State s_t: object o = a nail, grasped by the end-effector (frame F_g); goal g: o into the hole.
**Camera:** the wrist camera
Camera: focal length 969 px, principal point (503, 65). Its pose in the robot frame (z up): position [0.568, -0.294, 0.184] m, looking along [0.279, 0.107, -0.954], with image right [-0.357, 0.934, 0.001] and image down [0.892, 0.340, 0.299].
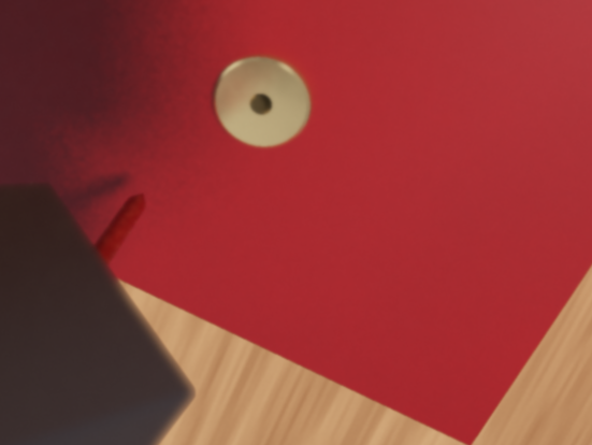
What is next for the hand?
Swing the nail's rear end 7° to the left and 5° toward the bottom of the picture, pivoting on its tip. Shift the nail 12.0 mm to the right and 7.3 mm toward the top of the picture. Then push it straight in.
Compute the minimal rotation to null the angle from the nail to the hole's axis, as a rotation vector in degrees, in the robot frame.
[5, 7, 0]
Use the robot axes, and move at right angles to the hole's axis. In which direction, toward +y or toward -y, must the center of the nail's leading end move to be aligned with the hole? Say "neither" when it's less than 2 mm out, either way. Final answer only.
+y
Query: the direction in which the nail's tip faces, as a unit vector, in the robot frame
[0.12, -0.09, -0.99]
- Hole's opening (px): (261, 104)
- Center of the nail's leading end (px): (142, 194)
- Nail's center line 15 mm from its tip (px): (108, 243)
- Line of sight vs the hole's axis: 24°
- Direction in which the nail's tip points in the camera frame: [-0.12, -0.22, 0.97]
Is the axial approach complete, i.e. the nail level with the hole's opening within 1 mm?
No
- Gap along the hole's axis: 12.1 mm
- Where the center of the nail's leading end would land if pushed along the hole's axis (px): (174, 155)
